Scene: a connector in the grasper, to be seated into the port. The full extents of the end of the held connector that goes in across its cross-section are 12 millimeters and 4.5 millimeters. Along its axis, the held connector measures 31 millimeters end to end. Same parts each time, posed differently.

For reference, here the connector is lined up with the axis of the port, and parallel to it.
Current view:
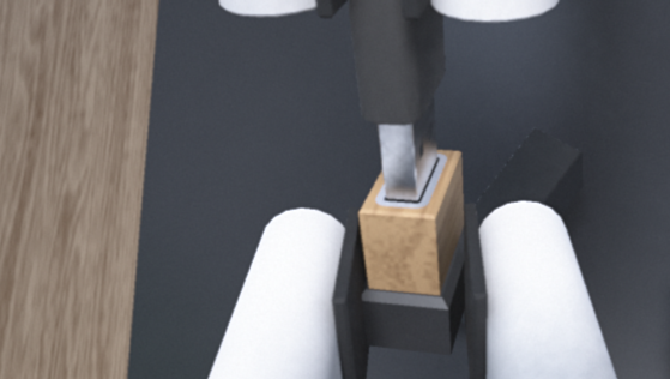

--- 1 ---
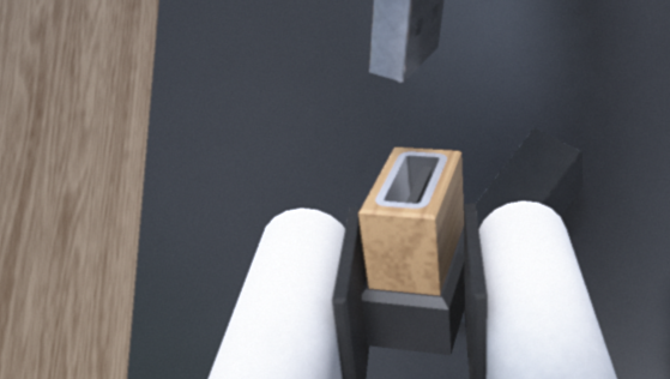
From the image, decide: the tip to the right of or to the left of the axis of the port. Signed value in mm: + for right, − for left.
0.2
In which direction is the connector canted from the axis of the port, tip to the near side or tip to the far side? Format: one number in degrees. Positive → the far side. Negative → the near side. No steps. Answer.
3
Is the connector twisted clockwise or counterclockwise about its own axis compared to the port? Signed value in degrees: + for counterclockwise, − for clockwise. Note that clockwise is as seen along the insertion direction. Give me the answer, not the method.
-8
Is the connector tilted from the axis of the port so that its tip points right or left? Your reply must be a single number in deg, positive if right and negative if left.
-10
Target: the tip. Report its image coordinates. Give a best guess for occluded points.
(405, 60)
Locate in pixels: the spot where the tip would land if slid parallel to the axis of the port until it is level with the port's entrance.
(414, 178)
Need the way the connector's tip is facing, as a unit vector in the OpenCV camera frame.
[-0.12, 0.75, 0.66]

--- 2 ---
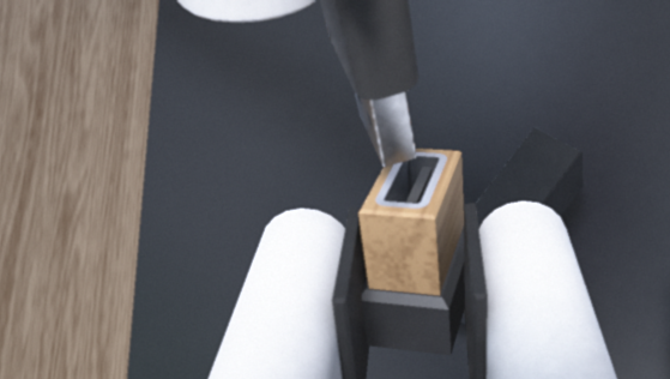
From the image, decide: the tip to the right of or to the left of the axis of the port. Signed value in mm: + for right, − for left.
-2.9
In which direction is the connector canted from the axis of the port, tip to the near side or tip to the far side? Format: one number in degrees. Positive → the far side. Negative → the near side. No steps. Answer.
12
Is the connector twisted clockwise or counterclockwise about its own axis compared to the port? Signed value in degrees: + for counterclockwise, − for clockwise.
31
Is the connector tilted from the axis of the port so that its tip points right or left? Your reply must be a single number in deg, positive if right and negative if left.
4
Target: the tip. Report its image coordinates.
(387, 136)
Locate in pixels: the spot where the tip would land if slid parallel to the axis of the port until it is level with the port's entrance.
(391, 177)
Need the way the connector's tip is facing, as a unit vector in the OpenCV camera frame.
[0.10, 0.63, 0.77]

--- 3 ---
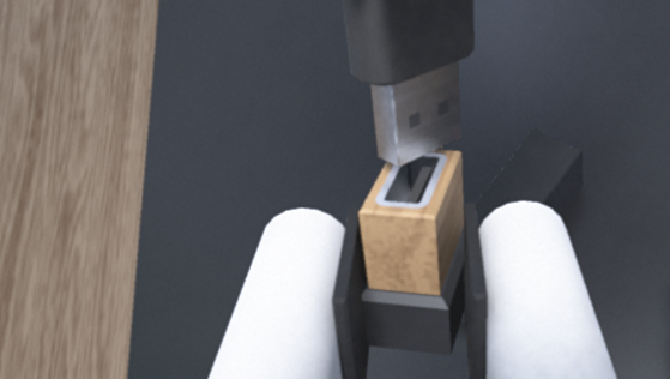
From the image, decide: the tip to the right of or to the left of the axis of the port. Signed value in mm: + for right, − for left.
1.4
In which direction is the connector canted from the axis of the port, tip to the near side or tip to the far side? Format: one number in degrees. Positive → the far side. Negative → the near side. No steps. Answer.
-2
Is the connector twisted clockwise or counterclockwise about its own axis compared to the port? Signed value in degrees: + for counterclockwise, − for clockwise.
-34
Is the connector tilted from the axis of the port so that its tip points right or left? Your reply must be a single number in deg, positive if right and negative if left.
0
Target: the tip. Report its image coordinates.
(420, 148)
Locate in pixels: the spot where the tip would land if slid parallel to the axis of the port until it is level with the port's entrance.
(421, 162)
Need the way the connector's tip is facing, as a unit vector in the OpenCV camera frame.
[0.05, 0.80, 0.60]

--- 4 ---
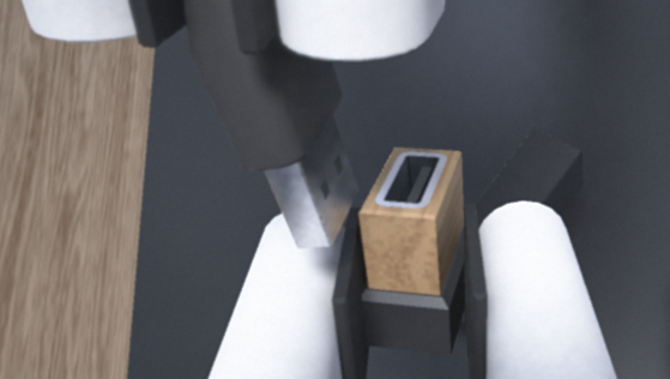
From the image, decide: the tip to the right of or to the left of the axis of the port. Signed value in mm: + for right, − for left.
-11.2
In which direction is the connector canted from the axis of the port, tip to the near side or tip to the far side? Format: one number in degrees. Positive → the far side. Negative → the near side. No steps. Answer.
-2
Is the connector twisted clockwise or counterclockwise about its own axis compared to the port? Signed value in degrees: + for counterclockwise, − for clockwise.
2
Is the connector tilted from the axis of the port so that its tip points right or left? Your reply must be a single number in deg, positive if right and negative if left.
10
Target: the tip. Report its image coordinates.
(329, 219)
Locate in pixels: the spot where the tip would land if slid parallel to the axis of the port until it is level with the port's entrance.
(333, 238)
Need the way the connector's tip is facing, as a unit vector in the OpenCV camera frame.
[0.23, 0.76, 0.61]

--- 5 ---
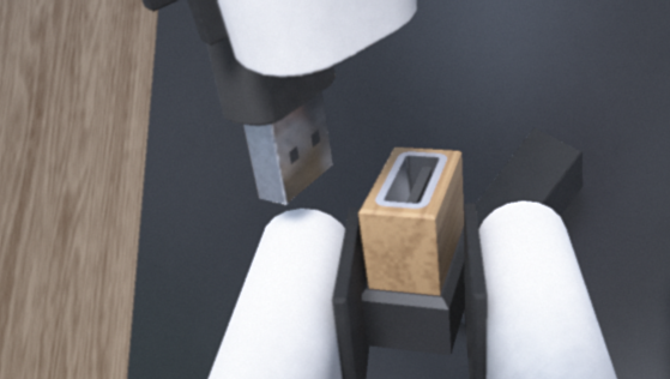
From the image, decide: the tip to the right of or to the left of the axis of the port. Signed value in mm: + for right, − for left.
-15.8
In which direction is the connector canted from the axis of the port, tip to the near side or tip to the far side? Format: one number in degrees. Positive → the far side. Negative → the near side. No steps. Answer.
-2
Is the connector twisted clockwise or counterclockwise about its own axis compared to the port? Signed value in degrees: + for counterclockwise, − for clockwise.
-12
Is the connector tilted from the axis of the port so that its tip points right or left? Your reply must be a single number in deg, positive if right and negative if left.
-1
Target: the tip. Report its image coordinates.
(297, 182)
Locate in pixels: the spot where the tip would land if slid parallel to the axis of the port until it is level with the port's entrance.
(297, 184)
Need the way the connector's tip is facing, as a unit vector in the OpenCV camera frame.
[0.04, 0.80, 0.60]

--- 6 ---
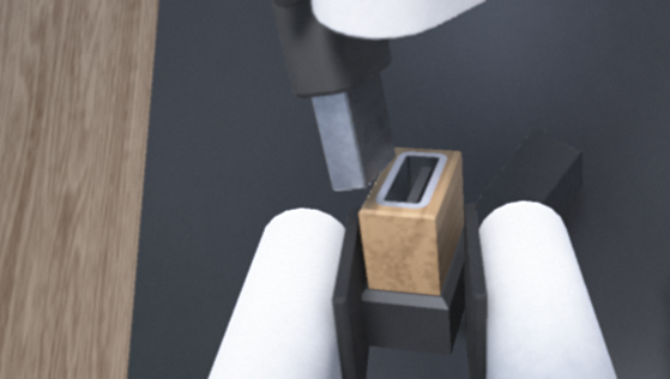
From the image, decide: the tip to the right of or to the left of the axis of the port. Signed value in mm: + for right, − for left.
-6.1
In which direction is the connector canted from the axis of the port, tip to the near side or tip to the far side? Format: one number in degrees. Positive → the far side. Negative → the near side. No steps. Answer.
-12
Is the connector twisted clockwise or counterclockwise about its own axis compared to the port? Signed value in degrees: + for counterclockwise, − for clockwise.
-2
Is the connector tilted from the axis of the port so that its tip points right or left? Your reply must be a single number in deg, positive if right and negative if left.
5
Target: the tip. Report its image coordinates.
(366, 173)
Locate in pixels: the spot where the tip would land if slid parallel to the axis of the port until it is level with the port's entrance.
(370, 202)
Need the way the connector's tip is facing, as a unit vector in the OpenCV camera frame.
[0.16, 0.88, 0.45]

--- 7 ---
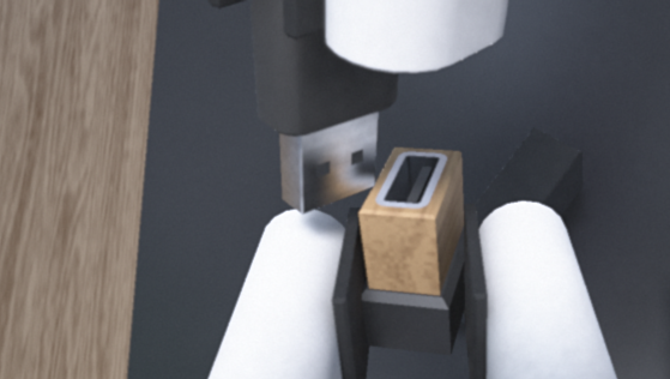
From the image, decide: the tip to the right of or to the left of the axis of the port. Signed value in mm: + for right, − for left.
-11.4
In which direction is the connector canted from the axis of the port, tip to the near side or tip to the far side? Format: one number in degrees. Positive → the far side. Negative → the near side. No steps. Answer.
2
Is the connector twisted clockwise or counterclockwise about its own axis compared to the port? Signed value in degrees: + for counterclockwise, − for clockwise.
-34
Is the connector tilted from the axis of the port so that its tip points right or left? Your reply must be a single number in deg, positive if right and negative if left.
-8
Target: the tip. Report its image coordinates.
(329, 193)
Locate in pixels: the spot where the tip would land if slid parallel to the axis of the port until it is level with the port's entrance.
(330, 200)
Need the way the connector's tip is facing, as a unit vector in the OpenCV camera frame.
[-0.10, 0.76, 0.64]
